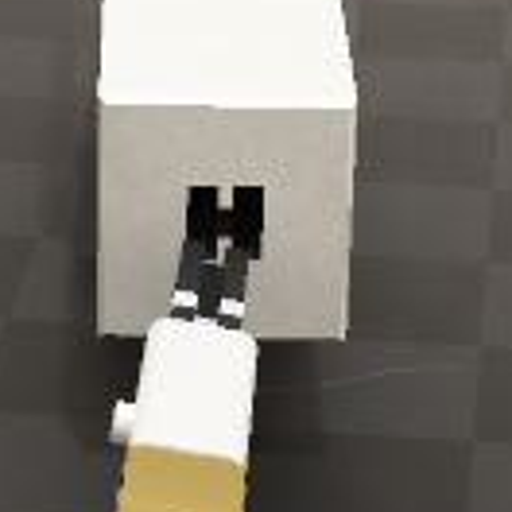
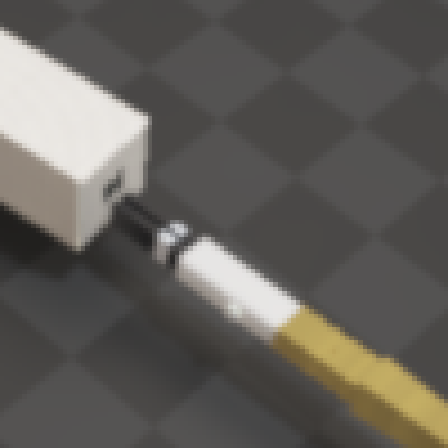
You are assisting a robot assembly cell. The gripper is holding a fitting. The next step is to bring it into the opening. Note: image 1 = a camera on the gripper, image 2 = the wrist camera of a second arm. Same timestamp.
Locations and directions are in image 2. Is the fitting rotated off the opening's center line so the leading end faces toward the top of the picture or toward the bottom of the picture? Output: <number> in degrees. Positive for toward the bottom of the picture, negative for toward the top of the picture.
-3

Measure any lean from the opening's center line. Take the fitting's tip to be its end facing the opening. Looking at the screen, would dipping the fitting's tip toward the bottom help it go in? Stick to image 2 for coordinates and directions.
Yes

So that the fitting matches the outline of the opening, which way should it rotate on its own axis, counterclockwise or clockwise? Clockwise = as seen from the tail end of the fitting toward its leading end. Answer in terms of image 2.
Counterclockwise

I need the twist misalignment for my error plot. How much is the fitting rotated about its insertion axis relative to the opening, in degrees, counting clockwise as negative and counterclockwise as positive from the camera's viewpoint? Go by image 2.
-9°

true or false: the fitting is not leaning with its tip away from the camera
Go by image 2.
false

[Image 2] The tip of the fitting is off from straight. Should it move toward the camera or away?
toward

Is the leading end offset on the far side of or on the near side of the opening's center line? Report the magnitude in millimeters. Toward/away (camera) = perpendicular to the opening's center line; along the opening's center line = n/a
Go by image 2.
1.8 mm to the far side

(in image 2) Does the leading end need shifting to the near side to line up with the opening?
Yes

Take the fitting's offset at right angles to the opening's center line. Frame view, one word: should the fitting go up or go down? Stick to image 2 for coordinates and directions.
up

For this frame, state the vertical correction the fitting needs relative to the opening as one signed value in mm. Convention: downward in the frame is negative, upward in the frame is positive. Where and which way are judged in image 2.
+2.2 mm

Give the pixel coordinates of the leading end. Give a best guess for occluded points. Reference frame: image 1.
[211, 272]

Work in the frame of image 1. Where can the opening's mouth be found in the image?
[224, 223]

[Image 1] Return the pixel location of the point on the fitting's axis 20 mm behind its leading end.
[194, 396]

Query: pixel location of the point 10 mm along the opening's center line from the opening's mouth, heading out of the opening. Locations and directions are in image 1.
[227, 280]

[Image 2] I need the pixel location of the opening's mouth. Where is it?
[113, 185]

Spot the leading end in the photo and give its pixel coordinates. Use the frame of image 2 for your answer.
[117, 205]

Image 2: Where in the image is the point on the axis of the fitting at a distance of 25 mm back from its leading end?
[245, 296]

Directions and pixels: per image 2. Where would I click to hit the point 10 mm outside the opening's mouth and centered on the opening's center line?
[166, 218]

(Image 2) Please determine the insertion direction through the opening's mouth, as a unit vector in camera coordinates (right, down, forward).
[-0.81, -0.47, 0.34]

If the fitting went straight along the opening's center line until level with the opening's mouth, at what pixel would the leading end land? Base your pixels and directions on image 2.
[109, 200]

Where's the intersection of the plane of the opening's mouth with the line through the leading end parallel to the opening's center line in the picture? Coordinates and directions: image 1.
[210, 264]
